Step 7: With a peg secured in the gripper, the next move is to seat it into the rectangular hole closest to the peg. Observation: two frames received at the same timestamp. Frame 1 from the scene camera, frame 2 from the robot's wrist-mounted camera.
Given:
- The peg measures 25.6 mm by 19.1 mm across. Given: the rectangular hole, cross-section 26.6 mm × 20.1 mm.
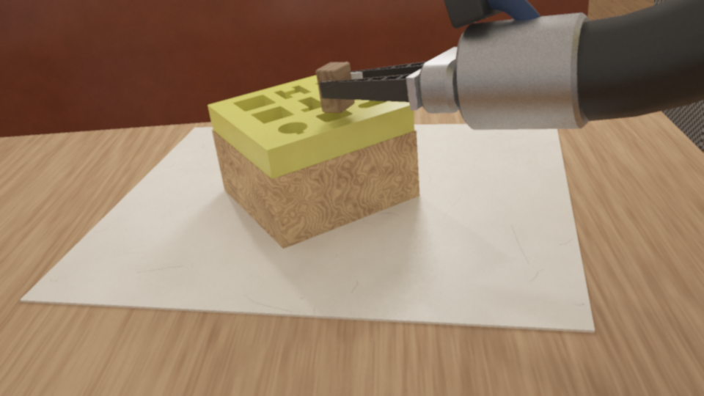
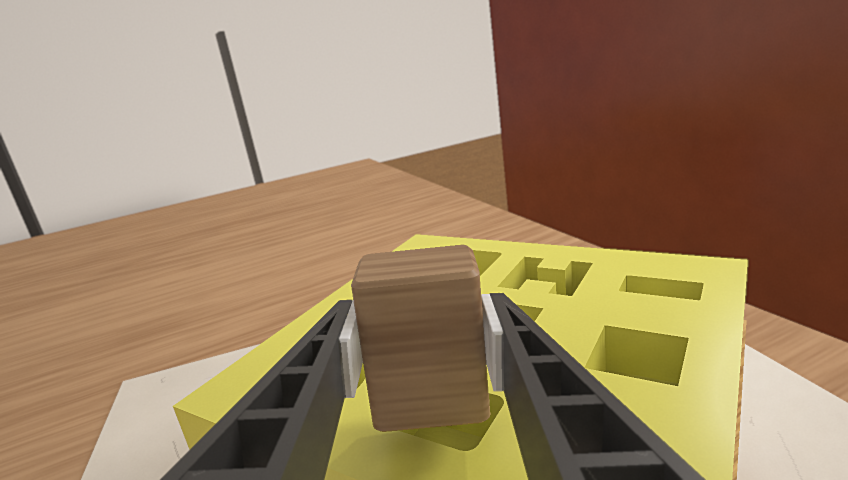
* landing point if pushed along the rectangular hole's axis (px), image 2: (435, 428)
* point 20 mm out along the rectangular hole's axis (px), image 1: (331, 92)
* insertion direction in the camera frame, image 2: [0.14, 0.92, 0.35]
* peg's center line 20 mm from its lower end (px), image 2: (422, 325)
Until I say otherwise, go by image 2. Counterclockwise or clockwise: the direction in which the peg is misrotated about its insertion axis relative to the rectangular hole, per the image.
counterclockwise
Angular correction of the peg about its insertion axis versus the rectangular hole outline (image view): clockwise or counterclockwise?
clockwise
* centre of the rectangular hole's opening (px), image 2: (441, 410)
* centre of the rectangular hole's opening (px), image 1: (334, 115)
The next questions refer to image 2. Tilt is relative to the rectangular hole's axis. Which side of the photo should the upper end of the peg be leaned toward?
The left.
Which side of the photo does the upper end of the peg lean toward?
The right.
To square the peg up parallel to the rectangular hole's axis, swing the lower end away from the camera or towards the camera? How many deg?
3.5° away
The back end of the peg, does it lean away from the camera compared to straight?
Yes
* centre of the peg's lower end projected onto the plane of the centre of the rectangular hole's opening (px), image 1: (339, 116)
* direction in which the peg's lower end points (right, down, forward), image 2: [0.10, 0.95, 0.30]
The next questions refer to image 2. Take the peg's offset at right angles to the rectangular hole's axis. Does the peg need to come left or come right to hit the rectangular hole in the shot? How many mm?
Right, 2.2 mm
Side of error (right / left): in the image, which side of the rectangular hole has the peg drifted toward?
Left
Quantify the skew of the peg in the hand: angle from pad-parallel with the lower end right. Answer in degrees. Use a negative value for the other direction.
+3.2
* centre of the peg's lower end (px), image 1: (338, 108)
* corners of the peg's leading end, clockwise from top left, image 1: (322, 112), (336, 103), (354, 103), (341, 113)
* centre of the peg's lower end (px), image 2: (431, 403)
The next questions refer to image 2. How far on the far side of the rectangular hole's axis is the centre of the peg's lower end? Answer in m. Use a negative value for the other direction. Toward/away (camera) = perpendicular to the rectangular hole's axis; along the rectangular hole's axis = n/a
-0.0061
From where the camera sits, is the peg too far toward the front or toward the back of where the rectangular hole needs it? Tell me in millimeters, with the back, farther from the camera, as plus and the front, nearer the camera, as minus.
-6.1 mm
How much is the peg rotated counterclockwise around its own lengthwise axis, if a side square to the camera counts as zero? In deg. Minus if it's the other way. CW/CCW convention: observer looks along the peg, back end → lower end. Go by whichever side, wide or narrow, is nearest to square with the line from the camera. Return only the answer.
-2.8
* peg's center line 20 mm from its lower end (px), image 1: (335, 84)
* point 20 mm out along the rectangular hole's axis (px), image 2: (430, 340)
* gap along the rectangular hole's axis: 0.0073 m
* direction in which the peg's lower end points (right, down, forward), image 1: [0.13, 0.90, 0.42]
